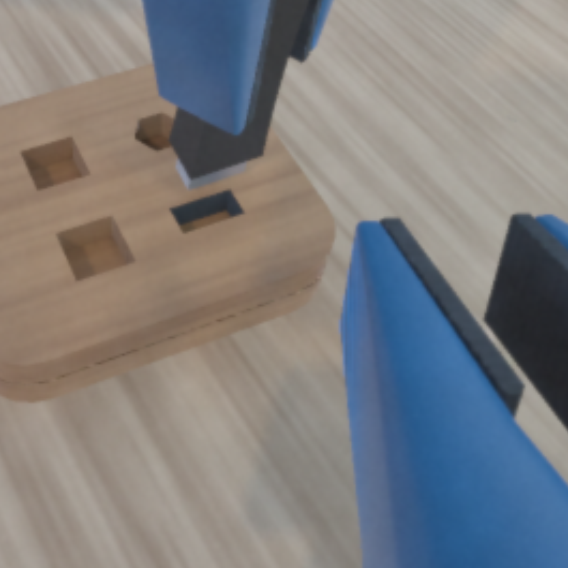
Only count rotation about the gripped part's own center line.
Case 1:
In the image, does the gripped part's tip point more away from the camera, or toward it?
Away
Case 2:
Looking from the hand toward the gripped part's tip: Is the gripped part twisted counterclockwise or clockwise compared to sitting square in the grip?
Clockwise
